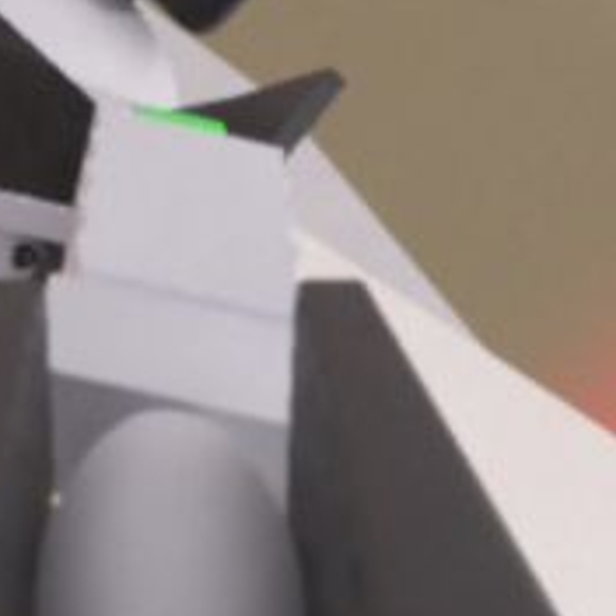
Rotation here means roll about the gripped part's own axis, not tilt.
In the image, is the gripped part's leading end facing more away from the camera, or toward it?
away
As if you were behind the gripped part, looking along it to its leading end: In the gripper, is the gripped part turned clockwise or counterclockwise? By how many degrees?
clockwise, 14 degrees
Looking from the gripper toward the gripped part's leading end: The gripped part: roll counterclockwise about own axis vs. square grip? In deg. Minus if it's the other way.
-14
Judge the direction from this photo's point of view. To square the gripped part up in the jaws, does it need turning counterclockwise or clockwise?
counterclockwise
